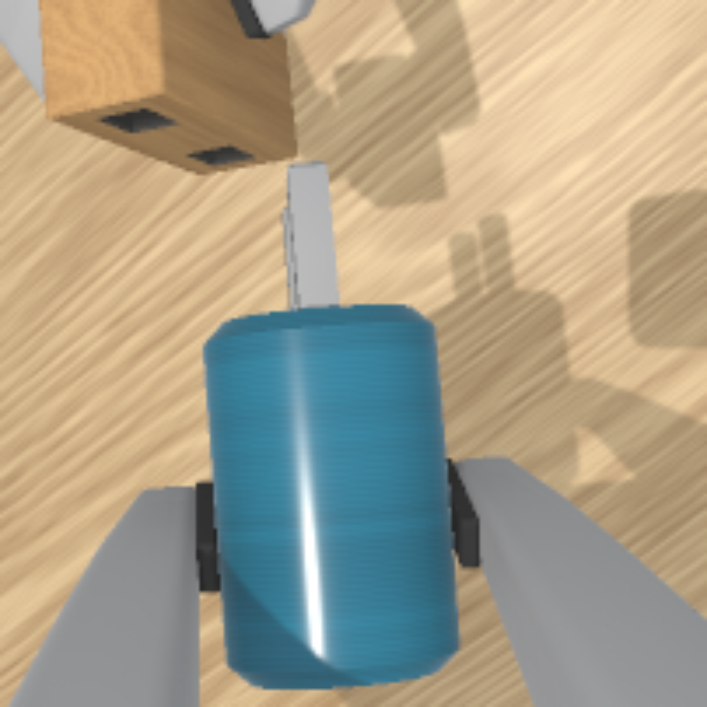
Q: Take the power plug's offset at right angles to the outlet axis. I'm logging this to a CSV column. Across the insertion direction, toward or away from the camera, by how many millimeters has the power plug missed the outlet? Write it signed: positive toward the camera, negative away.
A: 5.8
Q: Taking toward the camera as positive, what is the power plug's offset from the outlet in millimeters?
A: 5.8 mm
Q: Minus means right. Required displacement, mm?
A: 12.8 mm
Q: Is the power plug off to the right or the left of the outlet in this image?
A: The right
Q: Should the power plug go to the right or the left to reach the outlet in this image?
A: The left
